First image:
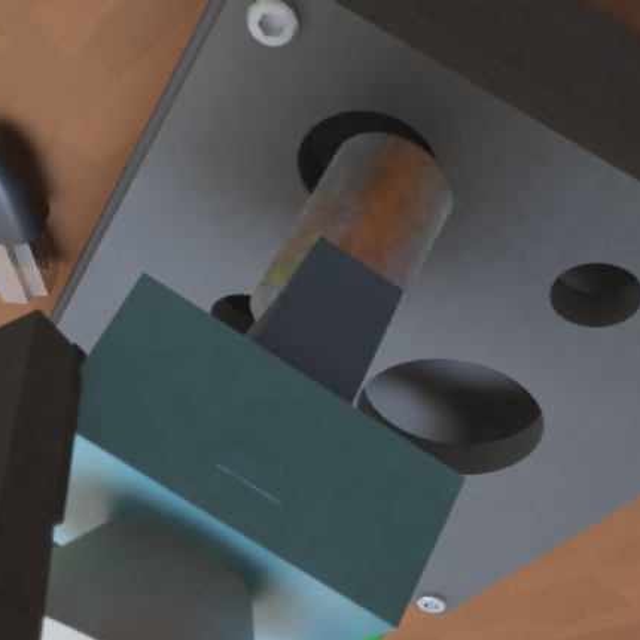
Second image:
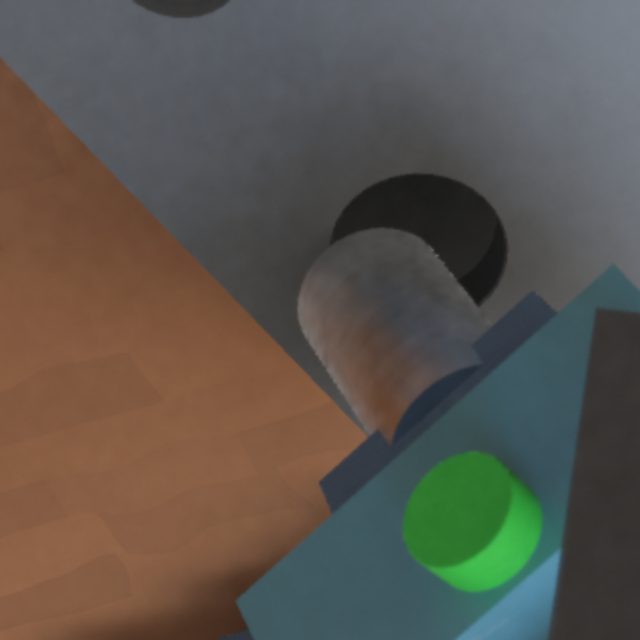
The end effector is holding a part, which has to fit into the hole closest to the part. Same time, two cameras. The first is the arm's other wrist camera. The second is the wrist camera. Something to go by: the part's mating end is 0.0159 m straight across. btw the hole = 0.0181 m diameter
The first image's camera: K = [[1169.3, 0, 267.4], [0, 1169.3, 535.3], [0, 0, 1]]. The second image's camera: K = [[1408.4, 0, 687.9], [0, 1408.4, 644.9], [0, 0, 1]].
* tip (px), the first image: [395, 178]
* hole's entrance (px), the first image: [367, 170]
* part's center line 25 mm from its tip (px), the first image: [307, 334]
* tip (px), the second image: [370, 294]
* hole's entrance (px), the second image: [420, 254]
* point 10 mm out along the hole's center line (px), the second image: [430, 309]
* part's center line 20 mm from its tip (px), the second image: [451, 408]
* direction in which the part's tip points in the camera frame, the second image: [-0.51, -0.68, 0.54]
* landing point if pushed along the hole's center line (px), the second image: [366, 266]
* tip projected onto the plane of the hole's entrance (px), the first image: [401, 150]
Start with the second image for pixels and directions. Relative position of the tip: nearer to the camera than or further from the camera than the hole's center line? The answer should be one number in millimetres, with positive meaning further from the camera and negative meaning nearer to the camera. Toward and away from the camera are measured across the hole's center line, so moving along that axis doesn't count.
0.6
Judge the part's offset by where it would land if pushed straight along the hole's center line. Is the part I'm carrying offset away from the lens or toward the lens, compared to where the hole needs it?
It's offset away from the lens.
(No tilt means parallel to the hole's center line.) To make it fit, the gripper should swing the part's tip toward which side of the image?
Right
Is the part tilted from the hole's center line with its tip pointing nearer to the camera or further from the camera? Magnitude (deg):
2° nearer
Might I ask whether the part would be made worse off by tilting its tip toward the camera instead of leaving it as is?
Yes
